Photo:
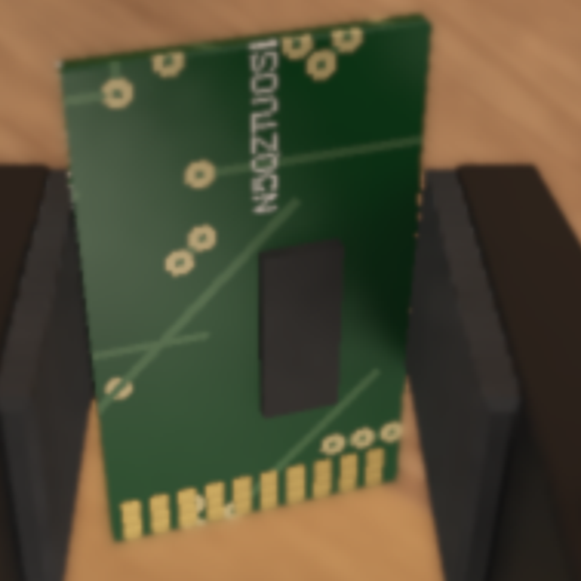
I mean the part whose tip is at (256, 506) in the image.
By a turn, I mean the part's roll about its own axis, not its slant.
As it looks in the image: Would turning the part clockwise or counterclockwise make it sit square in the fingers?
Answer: clockwise
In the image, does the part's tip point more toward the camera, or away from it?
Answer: away
